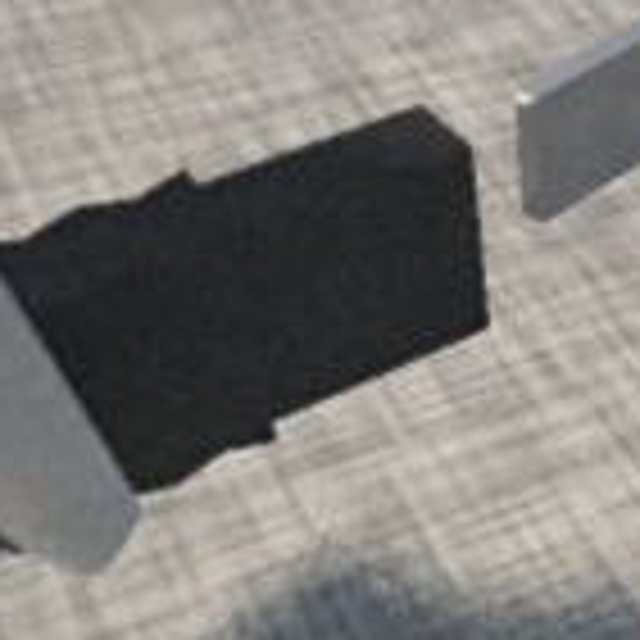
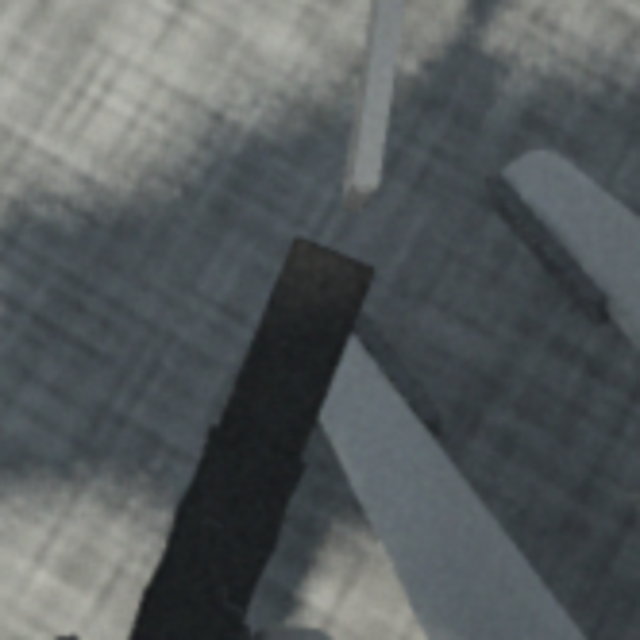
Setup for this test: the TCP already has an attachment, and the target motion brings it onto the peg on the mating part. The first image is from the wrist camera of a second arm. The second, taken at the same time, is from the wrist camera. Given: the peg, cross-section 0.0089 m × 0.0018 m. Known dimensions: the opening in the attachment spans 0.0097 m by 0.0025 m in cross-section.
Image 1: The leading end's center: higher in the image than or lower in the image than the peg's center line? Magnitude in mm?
Lower, 0.9 mm
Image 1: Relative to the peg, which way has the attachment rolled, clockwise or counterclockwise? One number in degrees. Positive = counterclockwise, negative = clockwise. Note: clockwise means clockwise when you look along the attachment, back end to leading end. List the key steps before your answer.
Across its leading end, its midline runs from (448, 121) to (467, 306)
Matched to the peg, that would run from (448, 122) to (466, 306)
So it's rolled about 0°
So: 0
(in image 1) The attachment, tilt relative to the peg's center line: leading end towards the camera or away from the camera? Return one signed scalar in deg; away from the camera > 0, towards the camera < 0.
-10
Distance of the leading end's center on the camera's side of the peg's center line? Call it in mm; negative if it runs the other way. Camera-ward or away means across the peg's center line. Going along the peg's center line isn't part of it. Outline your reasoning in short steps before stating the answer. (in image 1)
Image 1: leading end at (457, 216), peg at (523, 160)
Image 2: leading end at (328, 264), peg at (357, 203)
Let g be the gap along the axis, d the offset away from image 1's camera, and s the offset downward in image 1
s ≈ 0.9 mm
In image 1 it looks 5.0 mm out along the axis: 0.82 g + 0.57 d = 5.0
In image 2 it looks -1.4 mm across the axis (right is positive): -0.8 d + 0.6 s = -1.4
Solving: g = 4.4 mm, d = 2.4 mm
So: -2.4
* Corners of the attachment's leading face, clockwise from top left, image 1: (421, 99), (475, 144), (493, 331), (442, 282)
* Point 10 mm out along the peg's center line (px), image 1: (396, 234)
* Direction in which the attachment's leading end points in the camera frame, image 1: [0.79, -0.33, 0.51]
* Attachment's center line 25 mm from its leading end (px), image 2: (196, 594)
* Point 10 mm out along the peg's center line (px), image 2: (337, 340)
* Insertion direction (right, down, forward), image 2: [0.16, -0.96, 0.24]
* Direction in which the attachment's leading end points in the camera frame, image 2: [0.38, -0.90, 0.22]
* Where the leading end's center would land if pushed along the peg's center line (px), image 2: (337, 206)
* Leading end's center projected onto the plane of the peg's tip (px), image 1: (511, 185)
